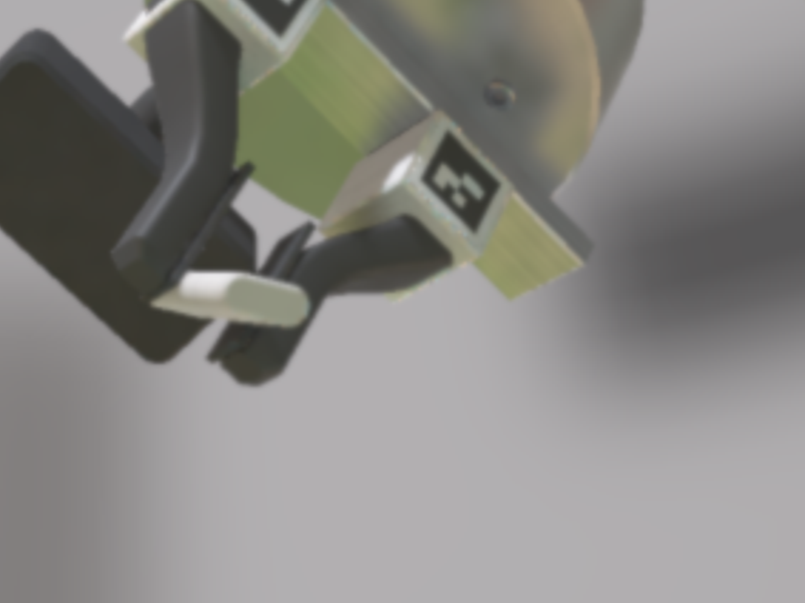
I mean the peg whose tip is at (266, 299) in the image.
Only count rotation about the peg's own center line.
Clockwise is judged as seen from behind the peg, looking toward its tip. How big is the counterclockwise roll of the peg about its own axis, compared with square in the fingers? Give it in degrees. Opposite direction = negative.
-29

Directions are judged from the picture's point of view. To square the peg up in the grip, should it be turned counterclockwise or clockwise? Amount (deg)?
29° clockwise

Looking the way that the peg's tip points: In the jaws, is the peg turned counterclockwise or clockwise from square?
Clockwise
